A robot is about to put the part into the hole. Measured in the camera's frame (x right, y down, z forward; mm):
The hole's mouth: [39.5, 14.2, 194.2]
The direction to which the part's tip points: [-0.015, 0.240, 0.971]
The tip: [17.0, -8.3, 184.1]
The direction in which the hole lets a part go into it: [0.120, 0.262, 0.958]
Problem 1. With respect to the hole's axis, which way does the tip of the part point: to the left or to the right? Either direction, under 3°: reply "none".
Left
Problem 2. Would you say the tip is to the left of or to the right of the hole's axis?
Left
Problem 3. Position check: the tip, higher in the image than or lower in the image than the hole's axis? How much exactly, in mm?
19.0 mm higher
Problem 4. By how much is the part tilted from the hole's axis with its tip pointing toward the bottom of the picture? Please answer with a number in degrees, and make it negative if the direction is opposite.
-1
